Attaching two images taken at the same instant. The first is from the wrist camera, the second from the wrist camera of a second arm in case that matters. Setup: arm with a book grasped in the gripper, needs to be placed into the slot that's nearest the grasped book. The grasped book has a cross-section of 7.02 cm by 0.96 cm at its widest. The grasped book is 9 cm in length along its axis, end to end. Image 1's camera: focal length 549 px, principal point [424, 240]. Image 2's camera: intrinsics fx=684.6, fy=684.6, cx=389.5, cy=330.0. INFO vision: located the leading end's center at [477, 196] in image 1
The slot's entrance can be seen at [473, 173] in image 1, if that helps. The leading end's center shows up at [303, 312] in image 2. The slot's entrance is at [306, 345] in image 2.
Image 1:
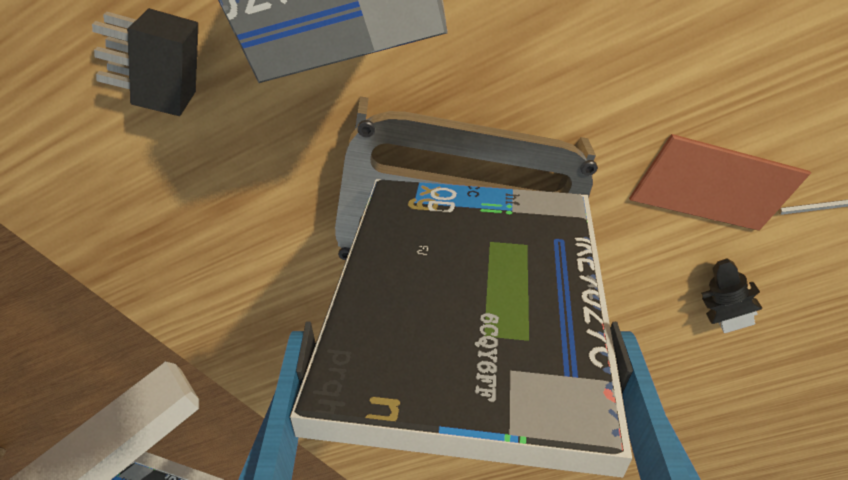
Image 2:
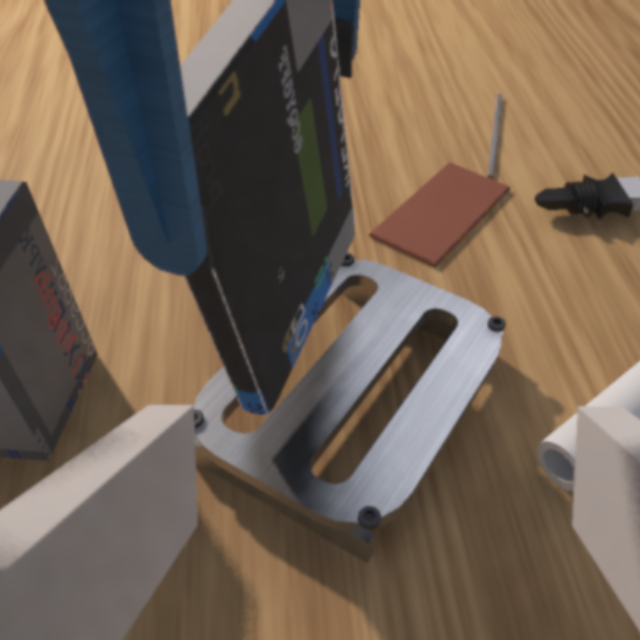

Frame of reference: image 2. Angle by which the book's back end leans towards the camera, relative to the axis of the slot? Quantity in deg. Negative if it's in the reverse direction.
7
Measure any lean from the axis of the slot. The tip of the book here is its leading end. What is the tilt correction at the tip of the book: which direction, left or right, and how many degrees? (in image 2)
Left, 5°
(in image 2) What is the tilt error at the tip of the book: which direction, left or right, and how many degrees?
Right, 5°
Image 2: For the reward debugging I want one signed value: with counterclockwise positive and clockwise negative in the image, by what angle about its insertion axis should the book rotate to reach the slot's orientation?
-12°
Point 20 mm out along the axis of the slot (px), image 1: [478, 208]
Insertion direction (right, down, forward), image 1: [-0.02, -0.66, 0.75]
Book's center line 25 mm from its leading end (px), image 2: [290, 256]
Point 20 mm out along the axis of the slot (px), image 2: [303, 299]
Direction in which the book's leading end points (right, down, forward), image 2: [0.03, 0.57, 0.82]
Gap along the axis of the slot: 14.1 mm
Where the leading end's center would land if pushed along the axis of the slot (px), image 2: [305, 344]
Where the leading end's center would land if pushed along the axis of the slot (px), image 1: [473, 172]
